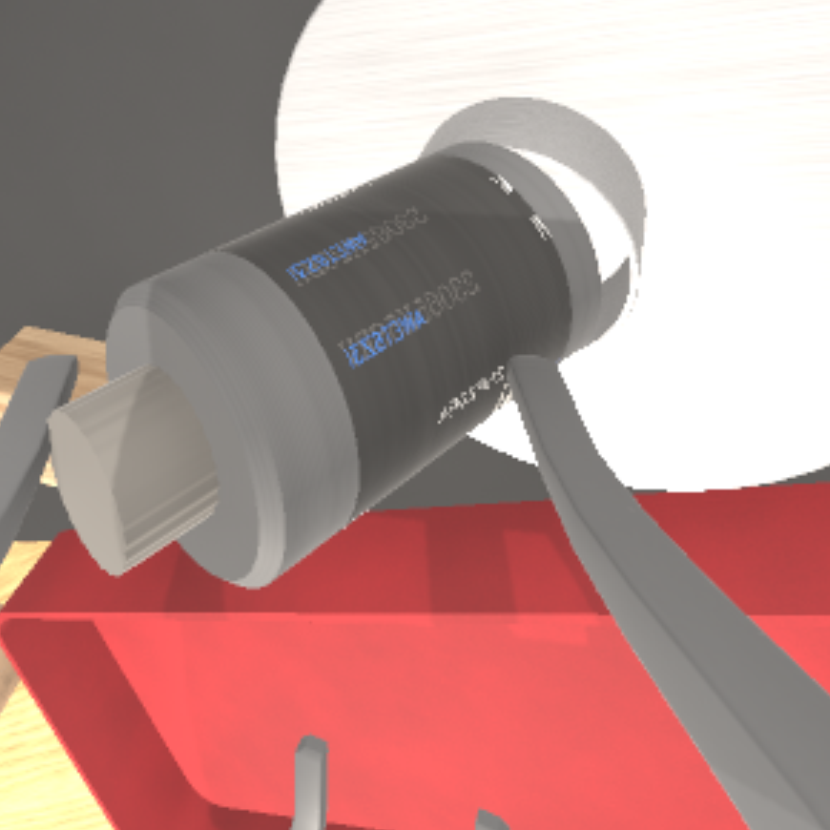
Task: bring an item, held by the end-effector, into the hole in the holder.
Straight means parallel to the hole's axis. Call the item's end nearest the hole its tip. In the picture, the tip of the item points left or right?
right
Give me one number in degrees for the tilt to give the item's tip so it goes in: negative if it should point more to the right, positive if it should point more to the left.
+27°
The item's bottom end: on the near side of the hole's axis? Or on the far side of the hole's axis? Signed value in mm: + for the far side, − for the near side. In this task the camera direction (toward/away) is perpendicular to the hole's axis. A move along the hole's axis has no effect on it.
-9
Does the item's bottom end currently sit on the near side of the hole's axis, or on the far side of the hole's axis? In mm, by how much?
Near side, 9 mm
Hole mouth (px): (505,260)
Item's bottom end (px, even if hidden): (506,247)
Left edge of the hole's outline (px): (395,216)
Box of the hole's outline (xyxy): [393, 154, 630, 359]
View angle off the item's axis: 45°
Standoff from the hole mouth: 9 mm
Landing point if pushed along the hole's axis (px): (515,219)
